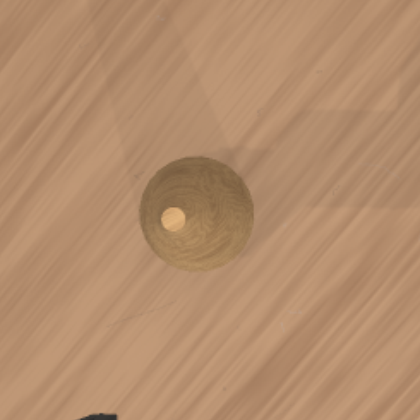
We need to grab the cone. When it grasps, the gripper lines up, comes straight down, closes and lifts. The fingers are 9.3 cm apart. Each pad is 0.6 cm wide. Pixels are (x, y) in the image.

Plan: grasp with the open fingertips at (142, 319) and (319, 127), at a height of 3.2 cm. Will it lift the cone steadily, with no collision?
No
